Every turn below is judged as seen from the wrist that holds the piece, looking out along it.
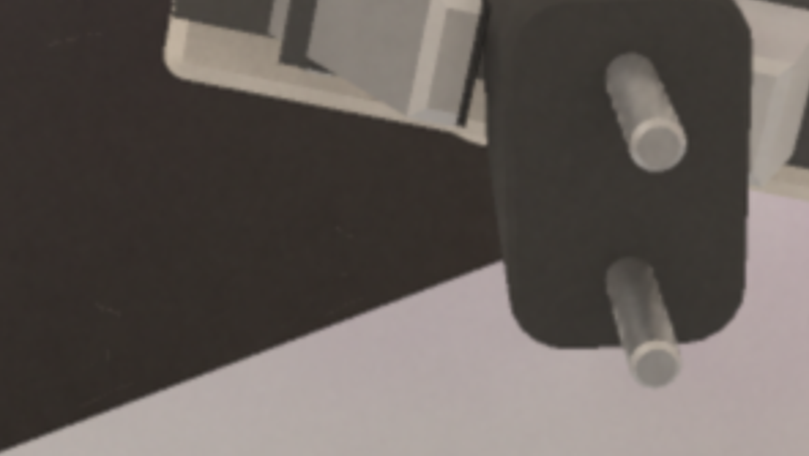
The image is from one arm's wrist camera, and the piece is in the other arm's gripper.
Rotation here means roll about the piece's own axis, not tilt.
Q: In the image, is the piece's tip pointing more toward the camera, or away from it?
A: toward

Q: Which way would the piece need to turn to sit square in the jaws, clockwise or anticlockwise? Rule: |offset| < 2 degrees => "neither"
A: anticlockwise

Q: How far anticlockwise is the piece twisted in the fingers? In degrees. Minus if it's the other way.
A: -14
